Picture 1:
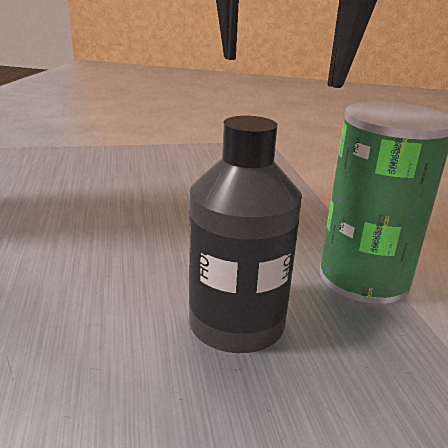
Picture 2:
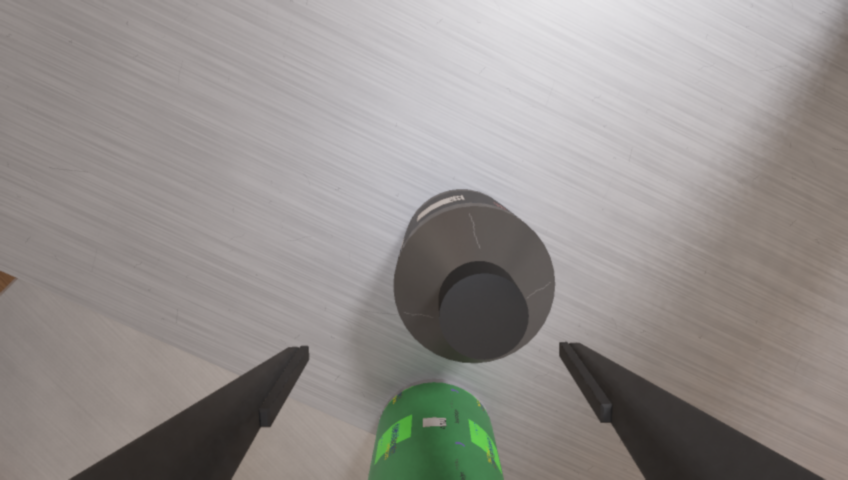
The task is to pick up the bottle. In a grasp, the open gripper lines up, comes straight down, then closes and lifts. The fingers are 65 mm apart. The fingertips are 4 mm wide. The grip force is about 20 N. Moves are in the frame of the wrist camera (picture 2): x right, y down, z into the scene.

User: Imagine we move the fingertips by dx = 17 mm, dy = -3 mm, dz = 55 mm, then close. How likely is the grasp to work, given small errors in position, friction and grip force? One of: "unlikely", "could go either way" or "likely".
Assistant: could go either way
